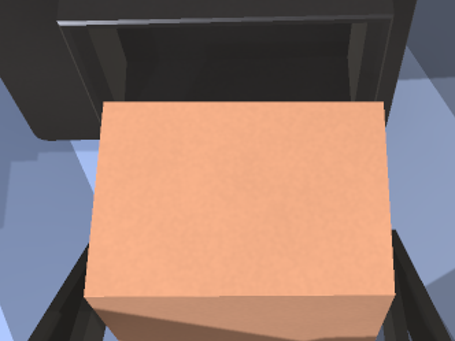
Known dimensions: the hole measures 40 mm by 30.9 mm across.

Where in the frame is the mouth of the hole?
(233, 87)
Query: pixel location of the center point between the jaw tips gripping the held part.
(247, 247)
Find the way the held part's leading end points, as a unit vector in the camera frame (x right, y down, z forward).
[-0.01, -0.90, 0.43]
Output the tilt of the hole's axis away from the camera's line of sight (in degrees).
60
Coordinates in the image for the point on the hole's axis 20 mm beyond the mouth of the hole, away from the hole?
(234, 205)
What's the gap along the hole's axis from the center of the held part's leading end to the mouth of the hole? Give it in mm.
10.0 mm
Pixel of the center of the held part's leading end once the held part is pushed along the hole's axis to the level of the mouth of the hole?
(247, 91)
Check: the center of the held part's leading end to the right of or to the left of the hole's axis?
right
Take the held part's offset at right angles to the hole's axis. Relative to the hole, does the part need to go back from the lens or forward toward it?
Forward toward the lens, 1.4 mm.
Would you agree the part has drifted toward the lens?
No
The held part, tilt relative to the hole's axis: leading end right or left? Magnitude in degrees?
2° right
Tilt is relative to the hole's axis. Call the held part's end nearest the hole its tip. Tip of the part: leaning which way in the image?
Right
